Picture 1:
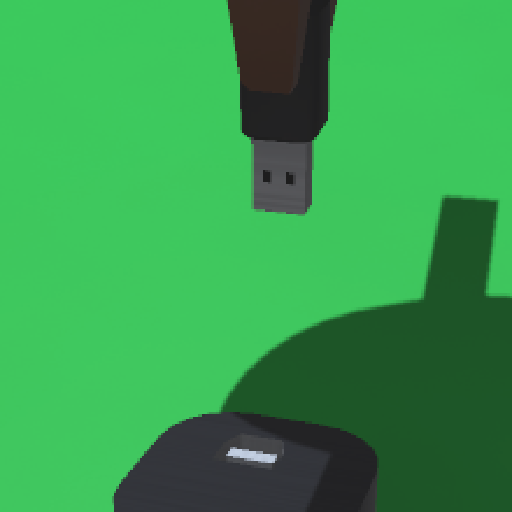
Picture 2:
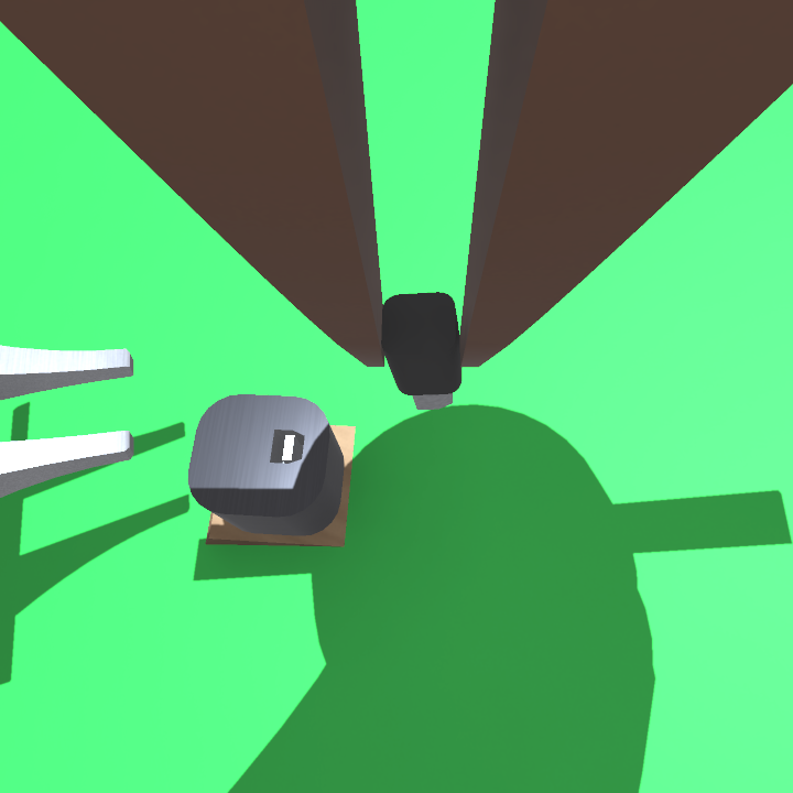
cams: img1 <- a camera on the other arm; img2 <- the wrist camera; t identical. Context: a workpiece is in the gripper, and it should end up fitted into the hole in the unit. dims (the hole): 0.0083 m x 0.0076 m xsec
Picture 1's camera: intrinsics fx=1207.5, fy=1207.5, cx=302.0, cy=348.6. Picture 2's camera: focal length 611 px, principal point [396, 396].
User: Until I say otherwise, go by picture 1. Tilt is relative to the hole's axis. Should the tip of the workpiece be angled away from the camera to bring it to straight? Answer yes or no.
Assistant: no

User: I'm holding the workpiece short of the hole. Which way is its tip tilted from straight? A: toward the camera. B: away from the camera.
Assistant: B

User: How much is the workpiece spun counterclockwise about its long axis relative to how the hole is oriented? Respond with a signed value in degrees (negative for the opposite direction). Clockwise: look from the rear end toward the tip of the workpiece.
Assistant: +2.4

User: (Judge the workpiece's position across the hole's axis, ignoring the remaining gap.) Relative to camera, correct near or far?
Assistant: Near

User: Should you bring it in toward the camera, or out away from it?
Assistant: In toward the camera

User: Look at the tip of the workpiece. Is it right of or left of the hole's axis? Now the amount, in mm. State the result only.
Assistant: Right, 4.1 mm

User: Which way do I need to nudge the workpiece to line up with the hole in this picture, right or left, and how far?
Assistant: Left, 4.1 mm
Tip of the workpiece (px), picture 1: [284, 203]
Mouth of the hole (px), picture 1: [252, 450]
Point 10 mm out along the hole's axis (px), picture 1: [252, 382]
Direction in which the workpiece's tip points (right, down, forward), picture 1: [-0.01, 0.86, 0.51]
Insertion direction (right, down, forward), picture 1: [-0.02, 0.91, 0.42]
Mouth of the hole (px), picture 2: [287, 446]
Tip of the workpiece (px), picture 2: [434, 391]
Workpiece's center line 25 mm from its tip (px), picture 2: [421, 336]
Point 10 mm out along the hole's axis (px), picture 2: [278, 433]
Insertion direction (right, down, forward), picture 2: [0.05, 0.37, 0.93]
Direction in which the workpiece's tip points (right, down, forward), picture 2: [0.15, 0.36, 0.92]
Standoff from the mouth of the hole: 22.6 mm
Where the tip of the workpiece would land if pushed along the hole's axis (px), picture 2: [434, 427]
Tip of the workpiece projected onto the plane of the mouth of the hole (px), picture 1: [282, 340]
